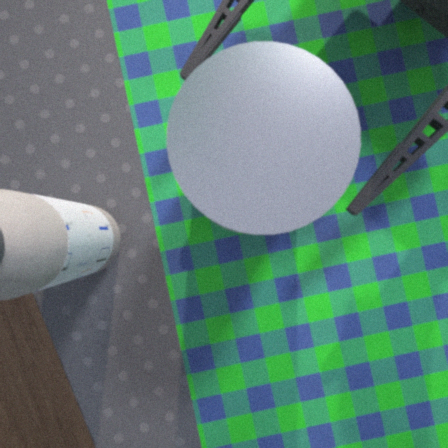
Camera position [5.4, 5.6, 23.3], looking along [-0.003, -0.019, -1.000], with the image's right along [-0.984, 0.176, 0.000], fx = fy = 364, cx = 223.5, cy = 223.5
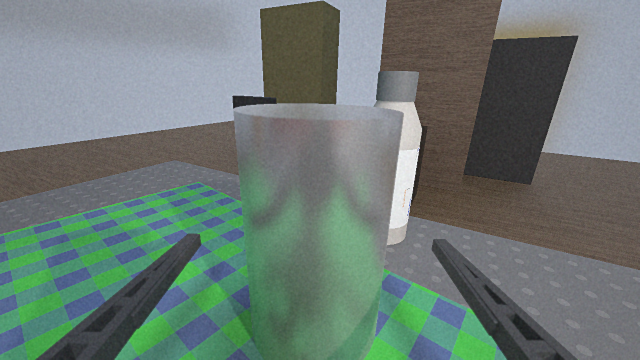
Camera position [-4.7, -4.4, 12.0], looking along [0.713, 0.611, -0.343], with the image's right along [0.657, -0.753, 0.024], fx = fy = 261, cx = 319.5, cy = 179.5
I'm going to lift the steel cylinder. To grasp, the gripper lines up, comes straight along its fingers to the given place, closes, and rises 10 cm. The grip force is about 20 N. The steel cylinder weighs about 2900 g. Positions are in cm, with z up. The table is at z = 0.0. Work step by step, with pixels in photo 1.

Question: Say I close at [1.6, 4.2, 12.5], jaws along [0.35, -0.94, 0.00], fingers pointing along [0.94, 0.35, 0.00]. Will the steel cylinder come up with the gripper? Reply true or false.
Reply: Open fingertips: [256, 19] and [426, 305]
Their height above the table: 12.5 cm
Way in: clear.
Between the pads: nothing. They close 1.2 cm to the side of it.
Answer: false
